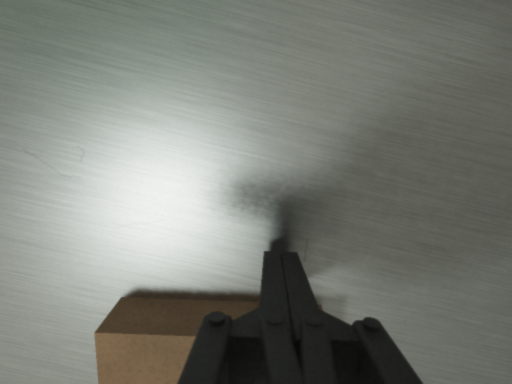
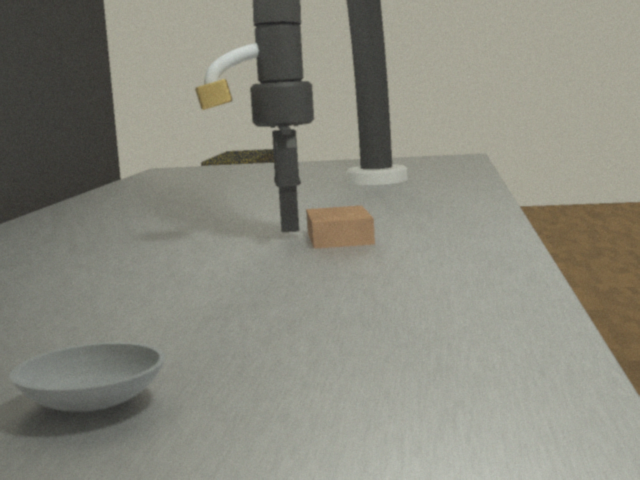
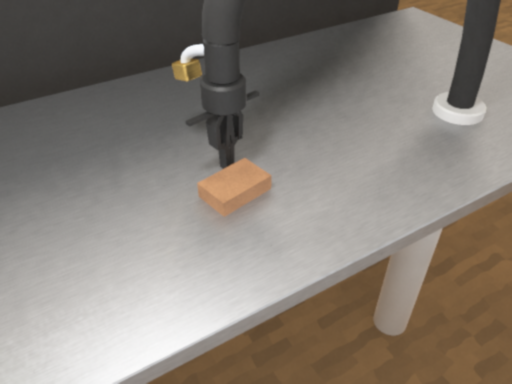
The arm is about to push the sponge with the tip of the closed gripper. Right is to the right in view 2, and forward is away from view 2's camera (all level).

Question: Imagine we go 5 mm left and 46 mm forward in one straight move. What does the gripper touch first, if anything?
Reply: Nothing
